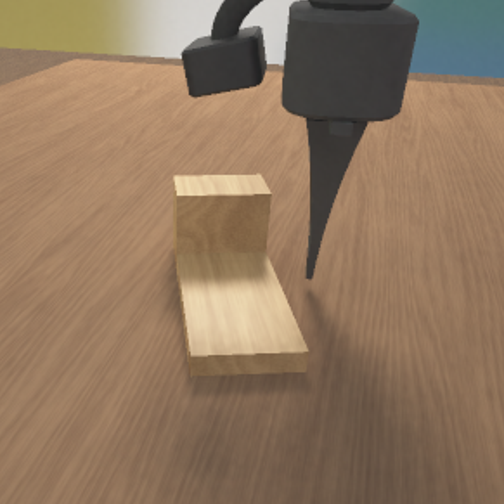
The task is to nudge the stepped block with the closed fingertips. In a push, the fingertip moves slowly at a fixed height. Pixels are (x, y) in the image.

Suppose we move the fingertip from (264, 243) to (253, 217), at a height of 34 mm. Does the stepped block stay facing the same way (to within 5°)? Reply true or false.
false
